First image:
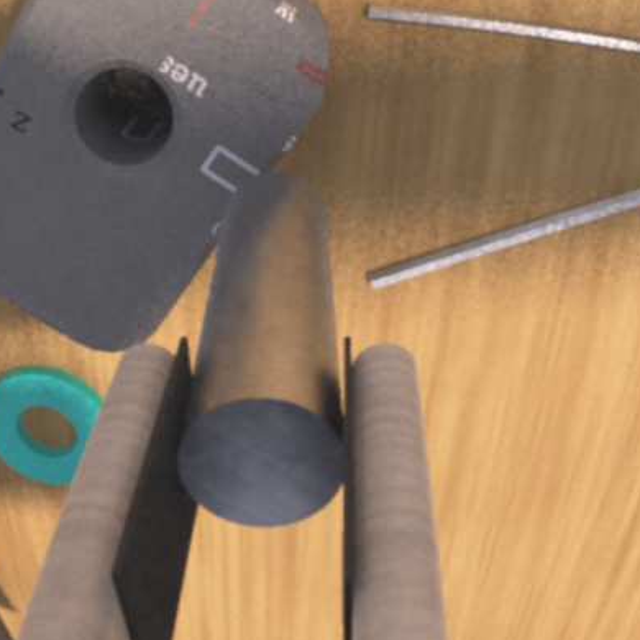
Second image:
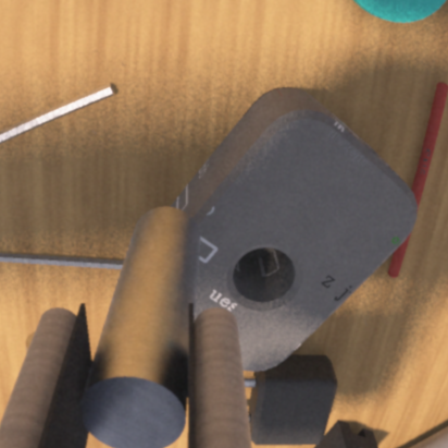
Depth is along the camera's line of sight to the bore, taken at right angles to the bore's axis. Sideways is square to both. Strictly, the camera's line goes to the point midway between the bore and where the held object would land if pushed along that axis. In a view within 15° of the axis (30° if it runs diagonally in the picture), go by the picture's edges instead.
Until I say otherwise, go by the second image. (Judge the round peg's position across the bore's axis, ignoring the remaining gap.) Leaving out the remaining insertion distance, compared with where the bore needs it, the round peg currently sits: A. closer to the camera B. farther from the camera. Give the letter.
A
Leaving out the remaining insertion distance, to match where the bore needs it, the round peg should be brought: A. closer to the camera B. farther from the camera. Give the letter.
B
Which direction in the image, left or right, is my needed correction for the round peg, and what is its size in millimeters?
Right, 25 mm
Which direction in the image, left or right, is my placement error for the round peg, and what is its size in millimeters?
Left, 25 mm
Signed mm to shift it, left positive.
-25 mm
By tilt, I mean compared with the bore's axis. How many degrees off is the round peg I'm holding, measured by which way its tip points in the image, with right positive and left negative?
3°
